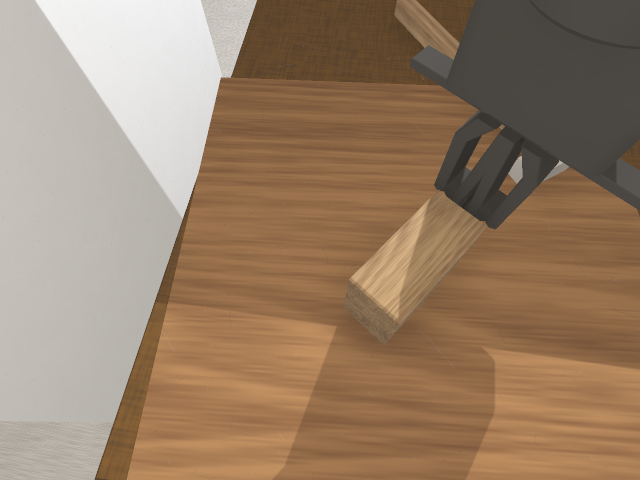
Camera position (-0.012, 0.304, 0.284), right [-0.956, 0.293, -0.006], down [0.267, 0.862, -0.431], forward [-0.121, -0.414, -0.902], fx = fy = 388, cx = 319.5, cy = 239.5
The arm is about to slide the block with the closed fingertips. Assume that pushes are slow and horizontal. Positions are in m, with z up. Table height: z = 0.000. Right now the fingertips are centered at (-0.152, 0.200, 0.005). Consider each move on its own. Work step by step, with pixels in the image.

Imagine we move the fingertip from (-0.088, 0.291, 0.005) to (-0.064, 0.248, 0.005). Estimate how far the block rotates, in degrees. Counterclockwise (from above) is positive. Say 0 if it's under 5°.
Center of mass: (410, 270)
Path: (422, 369) to (368, 319)
Looking along the push, its line passes 0.039 m left of the center of mass.
Pushing on the left turns it clockwise.
Answer: -43

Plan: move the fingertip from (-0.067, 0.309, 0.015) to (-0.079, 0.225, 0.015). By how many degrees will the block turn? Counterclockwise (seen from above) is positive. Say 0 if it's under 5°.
Center of mass: (410, 270)
Path: (407, 405) to (377, 280)
Looking along the push, its line passes 0.020 m left of the center of mass.
Pushing on the left turns it clockwise.
Answer: -58

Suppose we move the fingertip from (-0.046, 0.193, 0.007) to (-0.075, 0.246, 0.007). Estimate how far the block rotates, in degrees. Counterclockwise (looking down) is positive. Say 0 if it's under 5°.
Center of mass: (410, 270)
Path: (322, 258) to (381, 311)
Looking along the push, its line passes 0.029 m right of the center of mass.
Pushing on the right turns it counterclockwise.
Answer: 49

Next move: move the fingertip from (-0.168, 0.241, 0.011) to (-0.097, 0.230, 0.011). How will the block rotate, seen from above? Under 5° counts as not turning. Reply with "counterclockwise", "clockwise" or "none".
Center of mass: (410, 270)
Path: (496, 268) to (401, 281)
Looking along the push, its line passes 0.001 m left of the center of mass.
The fingertip meets that side 53° from head-on, so it slides along it, and the force ends up right of the center of mass.
That turns it counterclockwise.
Answer: counterclockwise
